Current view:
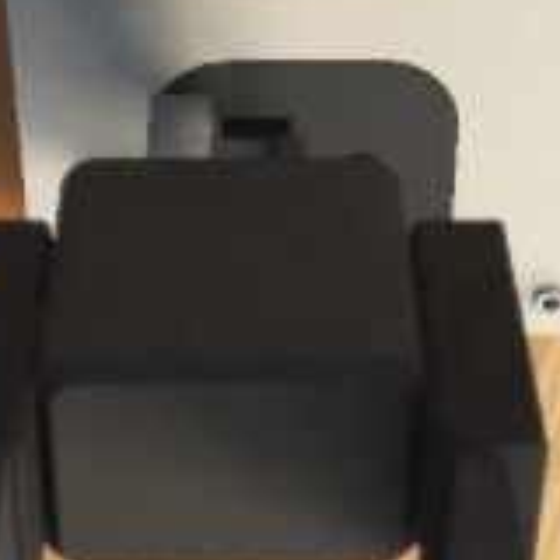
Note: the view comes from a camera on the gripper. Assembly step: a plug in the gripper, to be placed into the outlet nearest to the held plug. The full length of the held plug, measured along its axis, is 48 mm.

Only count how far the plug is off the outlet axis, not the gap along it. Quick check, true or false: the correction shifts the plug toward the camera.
False
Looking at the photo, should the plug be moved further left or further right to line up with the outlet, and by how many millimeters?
Further right, 7 mm
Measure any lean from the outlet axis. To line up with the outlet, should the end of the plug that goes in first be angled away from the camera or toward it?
toward
